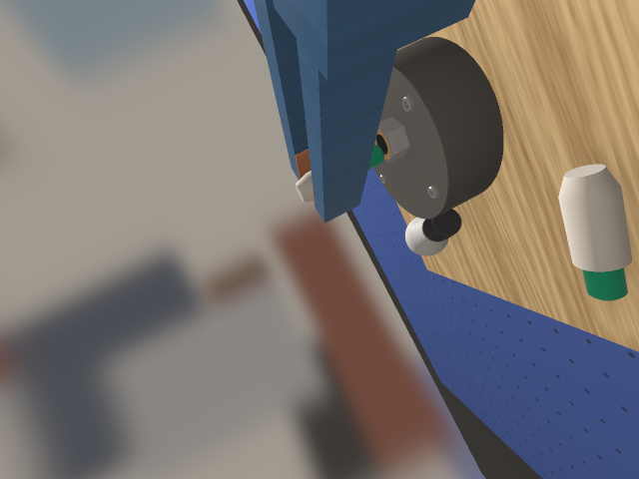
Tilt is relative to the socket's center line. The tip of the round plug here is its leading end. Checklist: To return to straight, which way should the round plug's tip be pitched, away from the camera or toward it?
The tip should be pitched 3° toward the camera.

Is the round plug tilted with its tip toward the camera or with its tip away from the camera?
It's tilted 3° with its tip away from the camera.

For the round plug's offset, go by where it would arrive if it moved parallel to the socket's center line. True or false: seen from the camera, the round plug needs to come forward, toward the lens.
True

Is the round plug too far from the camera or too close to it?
Too far from the camera, by 5 mm.

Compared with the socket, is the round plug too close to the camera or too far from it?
Too far

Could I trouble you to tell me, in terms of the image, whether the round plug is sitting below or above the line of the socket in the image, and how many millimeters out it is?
Below, 3 mm
